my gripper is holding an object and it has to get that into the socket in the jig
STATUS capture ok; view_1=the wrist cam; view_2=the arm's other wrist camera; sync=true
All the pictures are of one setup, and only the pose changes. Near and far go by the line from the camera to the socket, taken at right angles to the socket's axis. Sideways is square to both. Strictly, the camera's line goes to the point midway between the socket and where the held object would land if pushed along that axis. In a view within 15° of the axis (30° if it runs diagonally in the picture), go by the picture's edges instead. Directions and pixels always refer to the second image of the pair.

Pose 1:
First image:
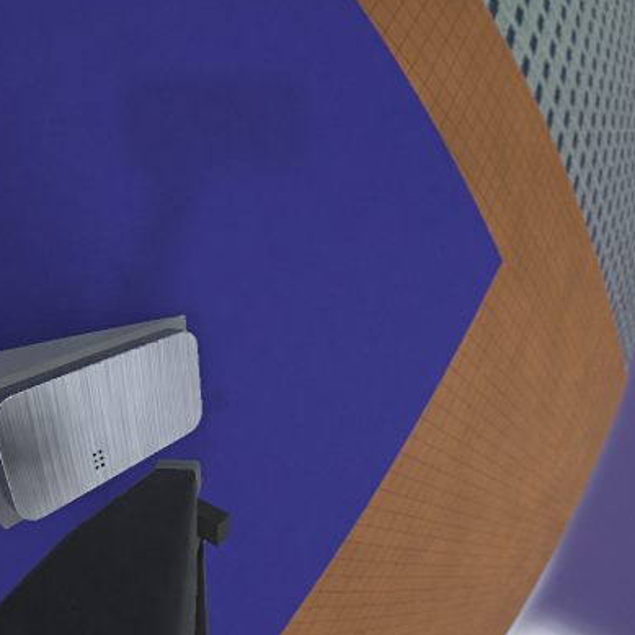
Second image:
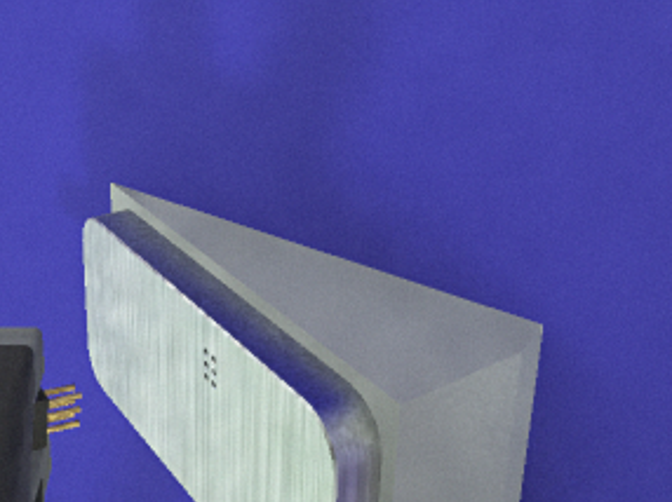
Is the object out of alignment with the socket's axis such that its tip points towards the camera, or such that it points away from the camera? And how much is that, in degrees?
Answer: Away, 2.7°
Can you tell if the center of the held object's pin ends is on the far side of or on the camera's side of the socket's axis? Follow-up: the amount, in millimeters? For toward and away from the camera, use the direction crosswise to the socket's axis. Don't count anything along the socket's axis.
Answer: Camera's side, 1 mm
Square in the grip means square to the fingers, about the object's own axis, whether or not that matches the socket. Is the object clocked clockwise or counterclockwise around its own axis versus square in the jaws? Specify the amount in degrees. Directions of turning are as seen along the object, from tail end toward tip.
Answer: Counterclockwise, 0.1°
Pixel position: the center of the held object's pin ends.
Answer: (76, 404)

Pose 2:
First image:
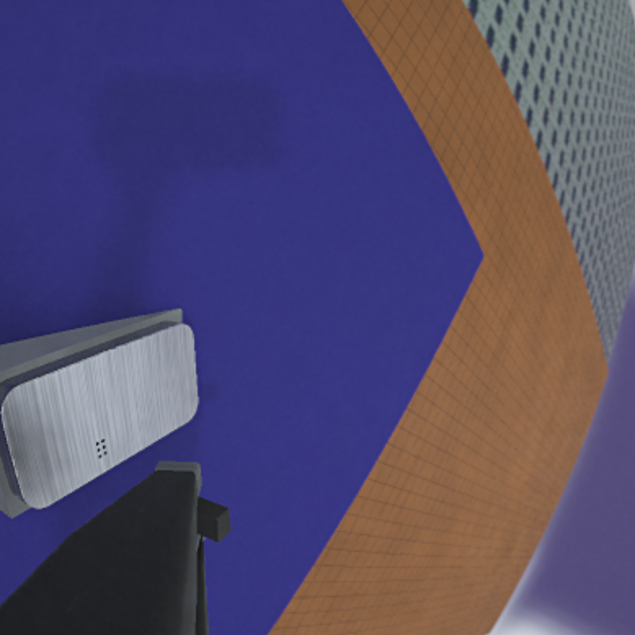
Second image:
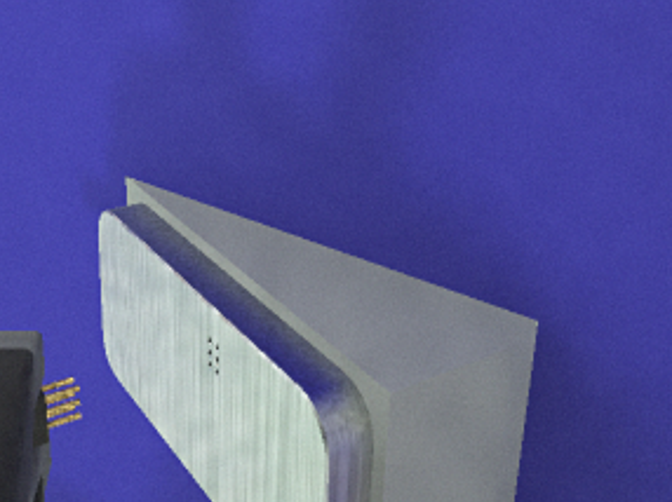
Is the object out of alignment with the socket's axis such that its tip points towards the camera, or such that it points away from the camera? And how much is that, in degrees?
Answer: 0.0°
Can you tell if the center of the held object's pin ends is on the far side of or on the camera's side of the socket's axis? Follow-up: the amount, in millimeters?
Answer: Camera's side, 7 mm
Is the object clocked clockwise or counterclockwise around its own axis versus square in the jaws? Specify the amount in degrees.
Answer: 0.0°
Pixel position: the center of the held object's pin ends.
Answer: (76, 397)

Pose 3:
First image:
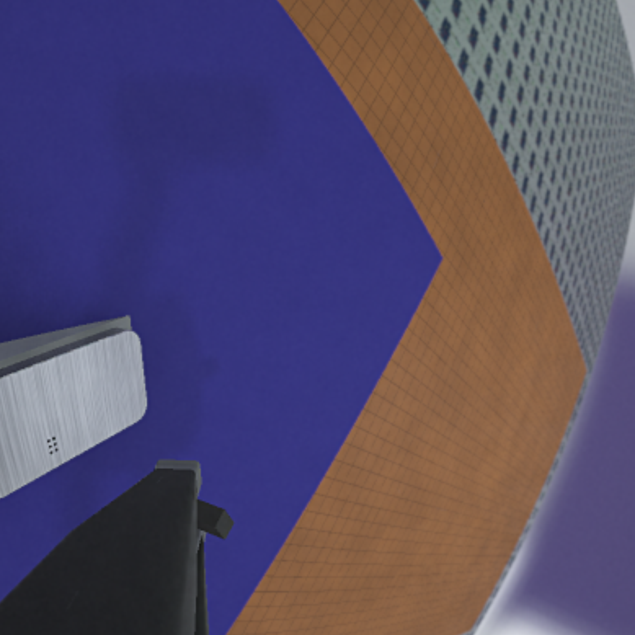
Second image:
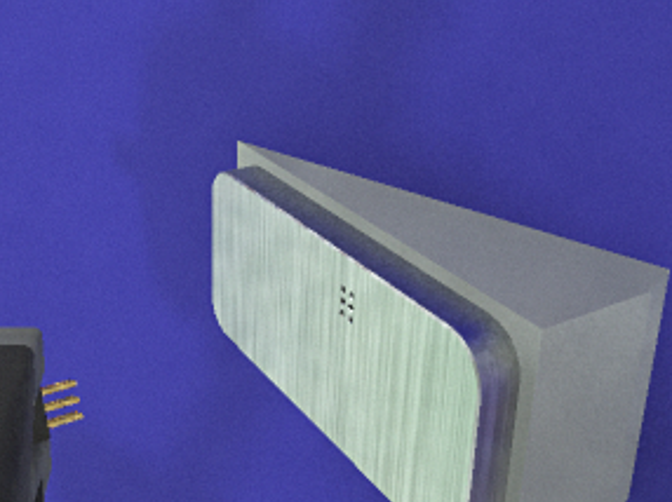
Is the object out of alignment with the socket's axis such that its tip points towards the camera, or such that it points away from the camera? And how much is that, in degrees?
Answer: 0.0°
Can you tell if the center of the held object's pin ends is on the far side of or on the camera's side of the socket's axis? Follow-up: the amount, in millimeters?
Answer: Camera's side, 1 mm
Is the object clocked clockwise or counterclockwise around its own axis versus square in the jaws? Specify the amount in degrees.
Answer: Counterclockwise, 28.4°
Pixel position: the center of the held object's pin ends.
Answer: (76, 398)

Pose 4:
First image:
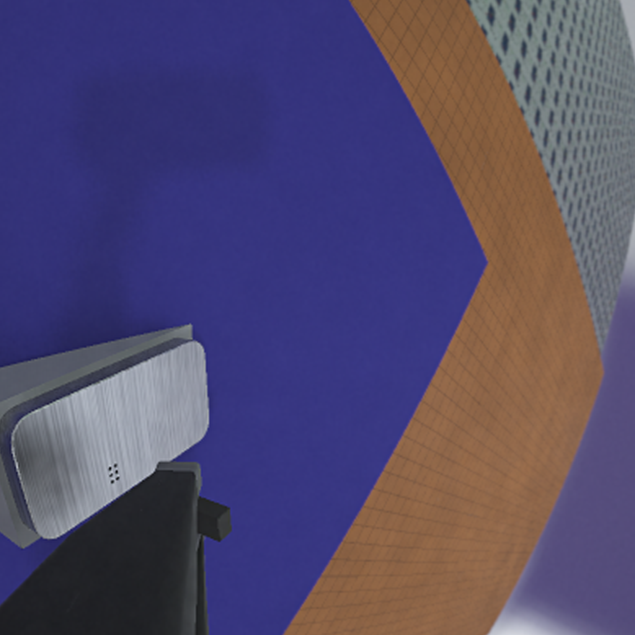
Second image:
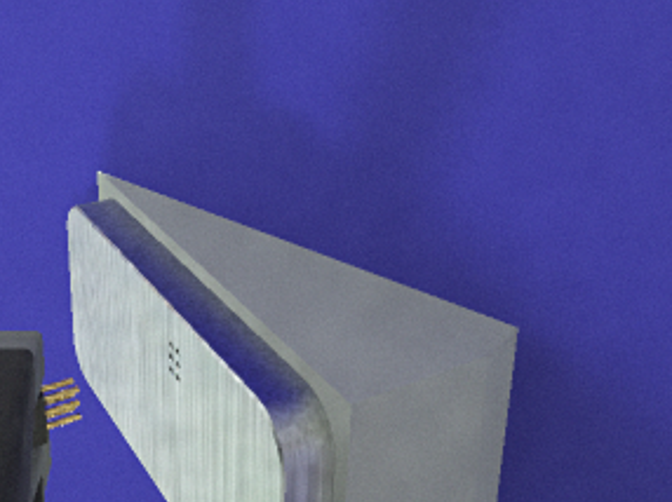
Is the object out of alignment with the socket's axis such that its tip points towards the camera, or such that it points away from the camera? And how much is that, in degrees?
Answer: 0.0°
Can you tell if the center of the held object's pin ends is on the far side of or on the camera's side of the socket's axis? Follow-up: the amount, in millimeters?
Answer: Camera's side, 2 mm
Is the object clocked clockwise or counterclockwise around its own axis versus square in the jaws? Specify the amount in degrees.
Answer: 0.0°
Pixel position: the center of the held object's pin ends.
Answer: (76, 398)

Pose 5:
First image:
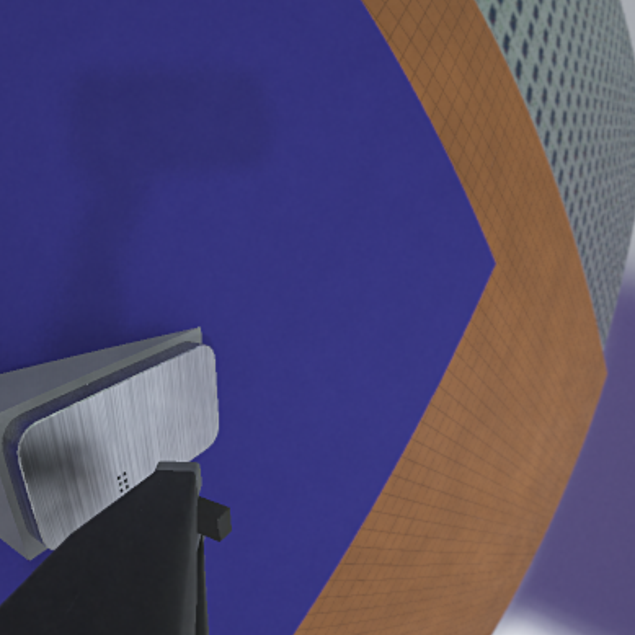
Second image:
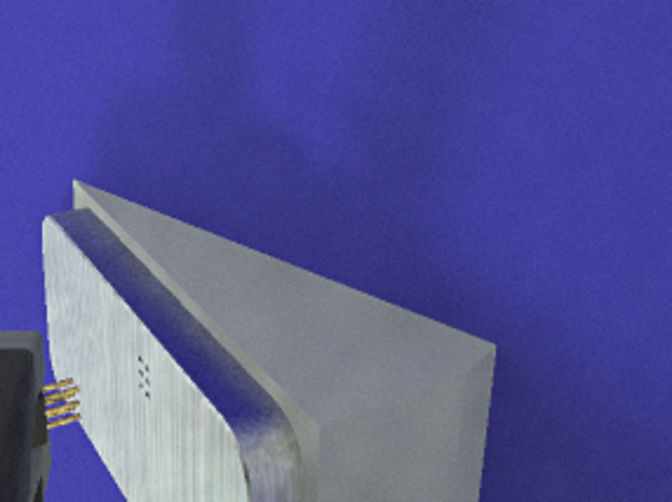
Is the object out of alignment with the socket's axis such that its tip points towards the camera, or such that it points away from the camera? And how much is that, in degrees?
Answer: 0.0°
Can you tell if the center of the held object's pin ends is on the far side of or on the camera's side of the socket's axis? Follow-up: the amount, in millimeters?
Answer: 0 mm
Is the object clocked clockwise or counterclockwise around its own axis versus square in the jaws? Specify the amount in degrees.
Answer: 0.0°
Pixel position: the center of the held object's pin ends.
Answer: (76, 398)
